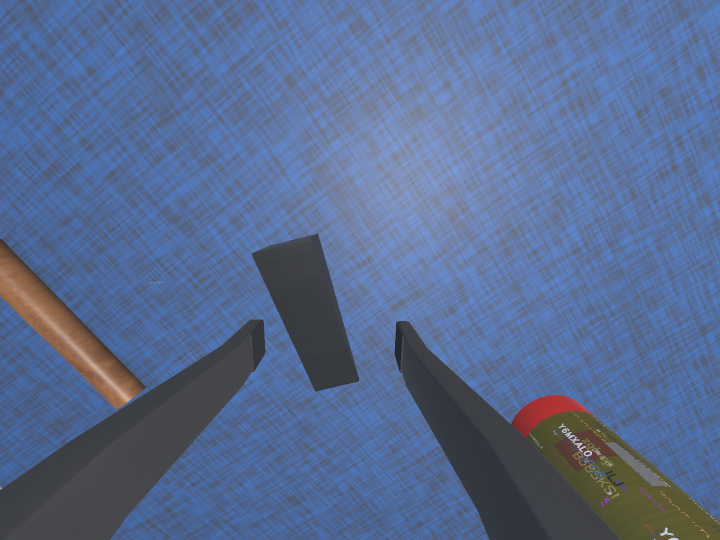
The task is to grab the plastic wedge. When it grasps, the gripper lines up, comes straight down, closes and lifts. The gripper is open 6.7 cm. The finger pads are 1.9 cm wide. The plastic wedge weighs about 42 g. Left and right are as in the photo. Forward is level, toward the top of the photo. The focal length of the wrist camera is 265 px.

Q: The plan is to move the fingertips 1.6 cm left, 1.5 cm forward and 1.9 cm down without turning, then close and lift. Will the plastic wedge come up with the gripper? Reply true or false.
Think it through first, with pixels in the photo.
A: Open fingertips: (244, 296) and (362, 298)
Their height above the table: 1.1 cm
Way in: clear.
The fingers overlap it by 1.2 cm from their tips.
Width at the pads: 3.5 cm
Once gripped, the pads press on it about 5° from head-on.
Weight: about 42 g
Center of mass: (308, 301), 0.4 cm horizontally from the middle of where it's gripped
The pads can hold that.
Answer: true
